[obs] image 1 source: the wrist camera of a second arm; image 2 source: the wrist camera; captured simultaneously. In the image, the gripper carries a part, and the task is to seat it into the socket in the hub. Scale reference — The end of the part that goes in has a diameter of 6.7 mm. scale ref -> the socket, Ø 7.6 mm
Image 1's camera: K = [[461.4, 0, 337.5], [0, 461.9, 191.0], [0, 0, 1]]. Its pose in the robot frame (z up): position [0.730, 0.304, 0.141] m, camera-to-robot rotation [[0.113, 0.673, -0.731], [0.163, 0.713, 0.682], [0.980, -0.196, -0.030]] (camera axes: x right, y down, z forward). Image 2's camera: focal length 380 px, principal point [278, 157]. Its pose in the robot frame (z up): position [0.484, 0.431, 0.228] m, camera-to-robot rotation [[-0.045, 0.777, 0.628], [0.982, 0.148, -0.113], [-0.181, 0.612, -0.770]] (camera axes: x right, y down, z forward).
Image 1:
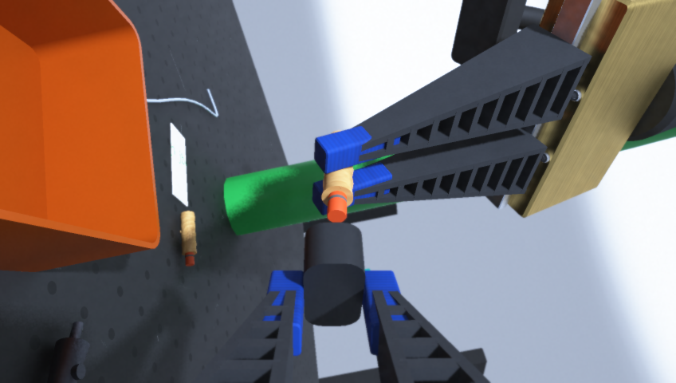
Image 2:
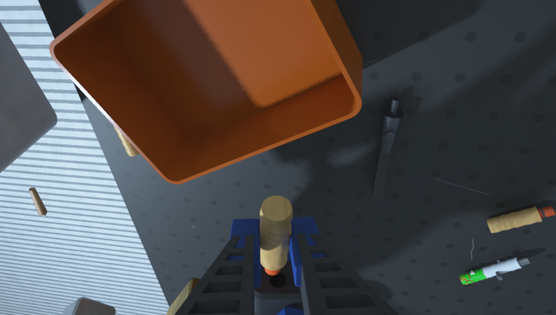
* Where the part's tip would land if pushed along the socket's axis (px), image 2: [272, 280]
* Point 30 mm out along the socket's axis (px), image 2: [280, 241]
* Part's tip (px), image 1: [336, 216]
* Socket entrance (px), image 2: [277, 279]

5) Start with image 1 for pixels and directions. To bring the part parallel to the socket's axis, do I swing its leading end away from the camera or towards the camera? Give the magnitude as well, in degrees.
Away, 1 degree
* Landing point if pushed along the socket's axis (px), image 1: [337, 240]
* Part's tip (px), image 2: [272, 268]
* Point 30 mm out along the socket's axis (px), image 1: [334, 183]
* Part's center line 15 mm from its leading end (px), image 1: [337, 186]
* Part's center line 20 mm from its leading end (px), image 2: [274, 243]
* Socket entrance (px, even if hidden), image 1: [335, 245]

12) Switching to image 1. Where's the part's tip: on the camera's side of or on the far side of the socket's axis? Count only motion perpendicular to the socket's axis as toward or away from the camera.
Camera's side

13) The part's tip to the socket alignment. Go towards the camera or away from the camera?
Away

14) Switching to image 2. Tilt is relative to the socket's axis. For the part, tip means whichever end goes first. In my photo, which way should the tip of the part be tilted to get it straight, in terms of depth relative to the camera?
Toward the camera
